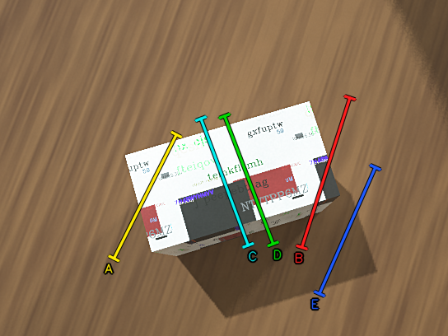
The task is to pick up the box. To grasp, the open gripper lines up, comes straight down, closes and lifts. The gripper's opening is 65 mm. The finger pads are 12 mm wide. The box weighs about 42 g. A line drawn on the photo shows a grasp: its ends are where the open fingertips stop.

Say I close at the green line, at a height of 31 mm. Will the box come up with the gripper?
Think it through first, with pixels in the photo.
Open fingertips: (224, 116) and (273, 243)
Way in: clear.
The fingers overlap it by 18 mm from their tips.
Width at the pads: 42 mm
Once gripped, the pads press on it head-on.
Weight: about 42 g
Center of mass: (234, 187), 7 mm horizontally from the middle of where it's gripped
The pads can hold that.
Answer: Yes
